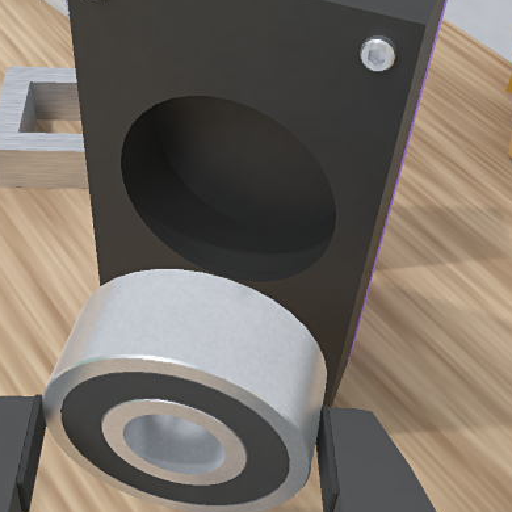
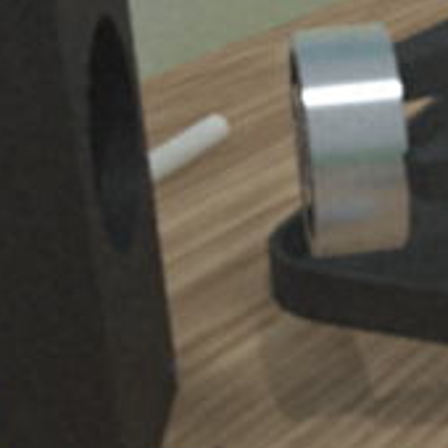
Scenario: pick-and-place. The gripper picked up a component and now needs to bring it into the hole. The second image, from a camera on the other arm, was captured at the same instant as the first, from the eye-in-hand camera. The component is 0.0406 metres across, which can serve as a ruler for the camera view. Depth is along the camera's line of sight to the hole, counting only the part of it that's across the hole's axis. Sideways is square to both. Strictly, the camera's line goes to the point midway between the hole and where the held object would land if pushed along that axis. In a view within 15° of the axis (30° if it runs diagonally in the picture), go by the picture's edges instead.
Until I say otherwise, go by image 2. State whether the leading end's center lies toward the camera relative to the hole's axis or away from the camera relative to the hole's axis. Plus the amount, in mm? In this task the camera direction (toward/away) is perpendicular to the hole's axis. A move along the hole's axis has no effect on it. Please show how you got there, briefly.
Image 2: leading end at (302, 145), hole at (116, 136)
Image 1: leading end at (200, 360), hole at (224, 197)
Let g be the gap along the axis, d the offset away from image 2's camera, and s the offset downward in image 2
s ≈ 2.9 mm
In image 2 it looks 32.7 mm out along the axis: 0.98 g + 0.2 d = 32.7
In image 1 it looks 9.7 mm across the axis (right is positive): 1.0 d + 0.01 s = 9.7
Solving: g = 31.4 mm, d = 9.7 mm
So: Away, 9.7 mm
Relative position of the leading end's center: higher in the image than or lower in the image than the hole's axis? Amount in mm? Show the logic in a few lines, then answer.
Leading end at (302, 145), hole at (116, 136)
Gap along the axis ≈ 31.4 mm
Pushed straight in, it lands at (128, 152)
Its miss has a component of 16.6 px down in the image
Scale that way ≈ 5.72 px/mm
Offset = 16.6 / 5.72 = 2.9 mm
So: Lower, 2.9 mm
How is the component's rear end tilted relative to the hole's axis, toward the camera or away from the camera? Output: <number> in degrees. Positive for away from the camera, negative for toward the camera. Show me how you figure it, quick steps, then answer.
If it were straight, the component would be seen about 86° from end-on
It's seen about 94° from end-on
Its rear end leans 94 - 86 = 8° away from the camera, so its leading end points toward the camera
So: 8
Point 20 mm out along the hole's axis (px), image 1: (181, 271)
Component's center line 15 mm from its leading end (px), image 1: (175, 438)
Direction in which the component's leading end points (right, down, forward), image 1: [0.21, -0.73, 0.65]
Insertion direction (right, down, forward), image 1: [0.35, -0.70, 0.62]
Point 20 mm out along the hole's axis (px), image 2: (231, 132)
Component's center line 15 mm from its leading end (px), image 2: (383, 137)
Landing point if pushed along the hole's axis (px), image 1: (265, 234)
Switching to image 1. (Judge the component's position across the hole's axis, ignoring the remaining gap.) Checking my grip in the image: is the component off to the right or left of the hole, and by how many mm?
Right, 9.6 mm
